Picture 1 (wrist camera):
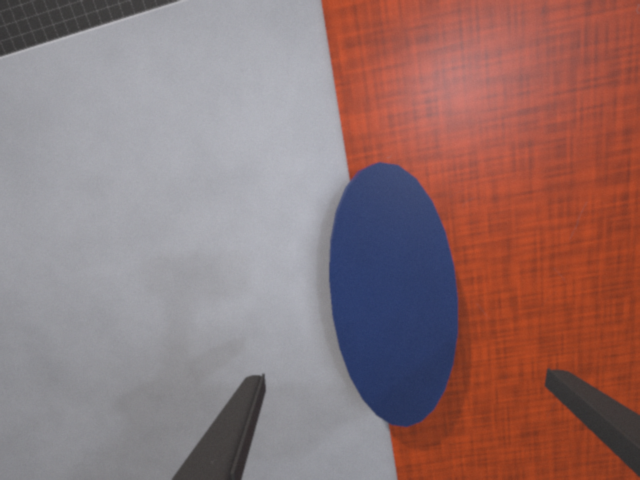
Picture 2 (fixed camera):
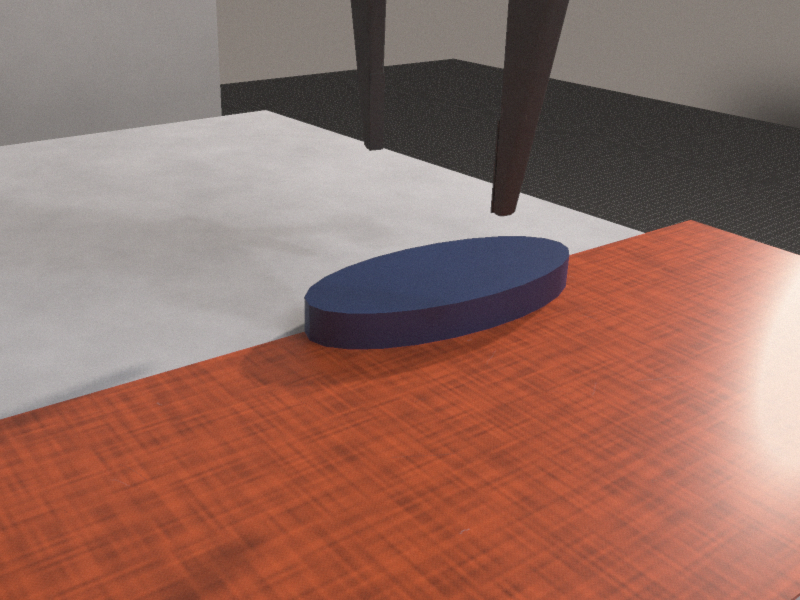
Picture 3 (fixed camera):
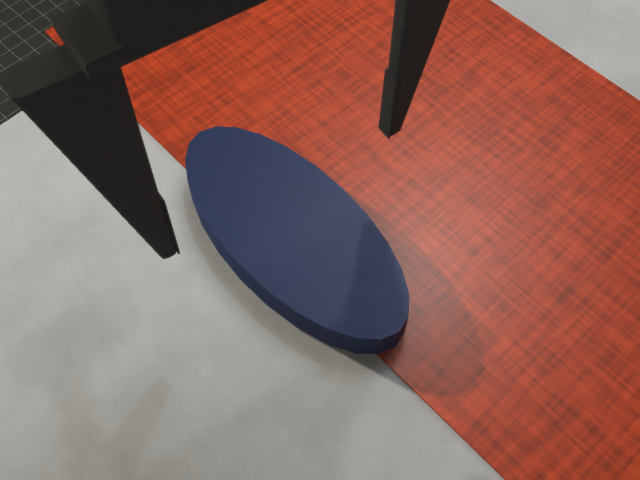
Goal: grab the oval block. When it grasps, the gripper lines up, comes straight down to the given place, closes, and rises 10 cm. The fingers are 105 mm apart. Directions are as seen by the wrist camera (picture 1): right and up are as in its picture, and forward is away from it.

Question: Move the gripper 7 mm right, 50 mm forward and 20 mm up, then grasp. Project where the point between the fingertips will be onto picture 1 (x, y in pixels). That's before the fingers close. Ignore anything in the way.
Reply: (390, 299)

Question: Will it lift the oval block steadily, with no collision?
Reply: Yes.
